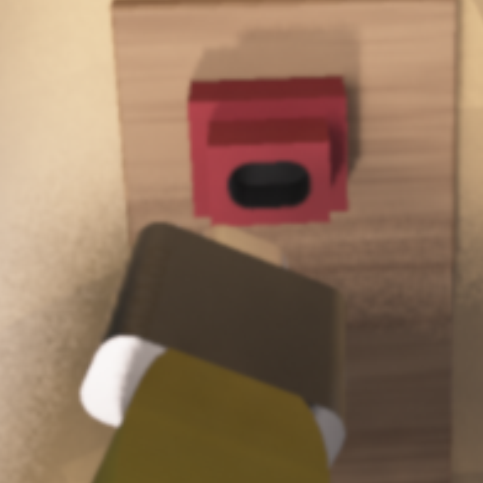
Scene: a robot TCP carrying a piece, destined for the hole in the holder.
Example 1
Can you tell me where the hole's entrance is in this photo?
(269, 185)
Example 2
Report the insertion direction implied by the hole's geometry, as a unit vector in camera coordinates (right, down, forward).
[-0.10, -0.35, 0.93]
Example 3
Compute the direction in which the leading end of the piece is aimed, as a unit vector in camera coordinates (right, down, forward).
[-0.04, -0.35, 0.93]
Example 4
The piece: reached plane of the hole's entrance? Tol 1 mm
no
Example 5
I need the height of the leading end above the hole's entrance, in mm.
25.5
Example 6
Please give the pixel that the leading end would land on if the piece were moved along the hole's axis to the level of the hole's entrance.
(245, 124)
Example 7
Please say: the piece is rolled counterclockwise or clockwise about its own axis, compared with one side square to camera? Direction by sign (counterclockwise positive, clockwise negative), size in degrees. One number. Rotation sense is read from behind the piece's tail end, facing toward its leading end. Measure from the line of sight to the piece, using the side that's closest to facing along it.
-14
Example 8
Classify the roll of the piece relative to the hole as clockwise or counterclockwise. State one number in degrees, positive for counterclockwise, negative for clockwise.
-25
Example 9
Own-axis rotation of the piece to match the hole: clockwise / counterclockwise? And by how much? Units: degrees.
25° counterclockwise
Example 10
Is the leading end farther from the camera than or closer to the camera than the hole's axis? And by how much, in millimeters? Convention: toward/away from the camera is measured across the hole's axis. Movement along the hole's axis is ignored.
6.3 mm closer
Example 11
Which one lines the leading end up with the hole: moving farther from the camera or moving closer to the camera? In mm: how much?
6.3 mm farther
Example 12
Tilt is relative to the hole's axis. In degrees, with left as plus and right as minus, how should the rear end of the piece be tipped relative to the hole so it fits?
-4°
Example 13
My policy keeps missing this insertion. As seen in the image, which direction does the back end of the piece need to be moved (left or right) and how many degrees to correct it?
Right, 4 degrees
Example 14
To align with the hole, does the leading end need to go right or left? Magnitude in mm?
2.3 mm right
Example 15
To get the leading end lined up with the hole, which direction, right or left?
right
